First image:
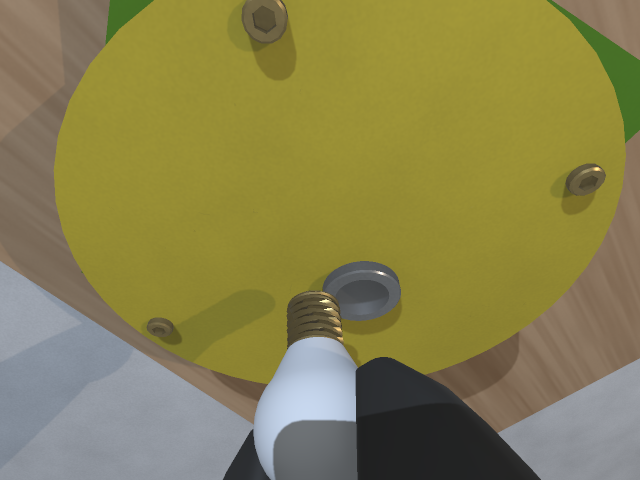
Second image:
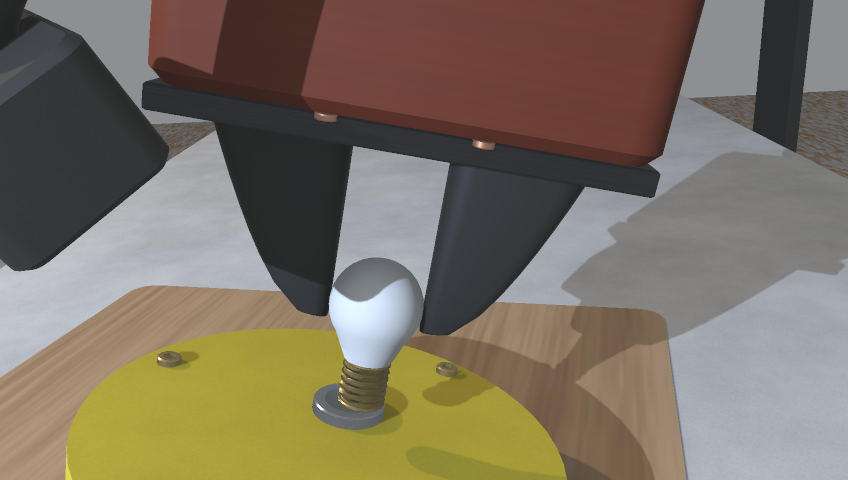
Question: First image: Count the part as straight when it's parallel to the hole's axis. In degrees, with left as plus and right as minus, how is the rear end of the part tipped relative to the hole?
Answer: -2°
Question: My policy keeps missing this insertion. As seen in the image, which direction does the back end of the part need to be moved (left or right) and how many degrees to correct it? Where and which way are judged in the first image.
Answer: Left, 2 degrees
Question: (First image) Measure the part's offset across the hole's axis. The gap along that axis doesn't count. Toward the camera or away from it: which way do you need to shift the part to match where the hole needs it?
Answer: Away
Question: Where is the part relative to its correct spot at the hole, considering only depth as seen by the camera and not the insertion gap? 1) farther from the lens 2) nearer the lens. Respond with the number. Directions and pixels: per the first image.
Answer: 2
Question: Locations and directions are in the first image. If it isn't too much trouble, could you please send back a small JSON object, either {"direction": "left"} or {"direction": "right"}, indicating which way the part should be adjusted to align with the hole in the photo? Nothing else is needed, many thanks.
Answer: {"direction": "right"}
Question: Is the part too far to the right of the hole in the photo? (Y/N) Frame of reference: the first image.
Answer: N
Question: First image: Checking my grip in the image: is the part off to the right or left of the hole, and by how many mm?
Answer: Left, 12 mm
